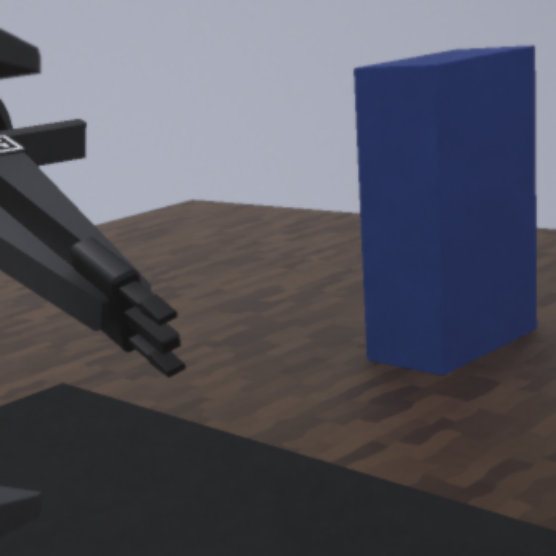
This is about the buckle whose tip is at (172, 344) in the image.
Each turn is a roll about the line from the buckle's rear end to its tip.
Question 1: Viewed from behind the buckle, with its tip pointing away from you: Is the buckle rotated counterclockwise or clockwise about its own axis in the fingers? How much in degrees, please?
Clockwise, 13 degrees

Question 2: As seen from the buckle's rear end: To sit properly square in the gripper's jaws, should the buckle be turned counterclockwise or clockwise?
Counterclockwise

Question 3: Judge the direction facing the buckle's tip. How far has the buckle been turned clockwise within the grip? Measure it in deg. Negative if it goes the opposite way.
-13
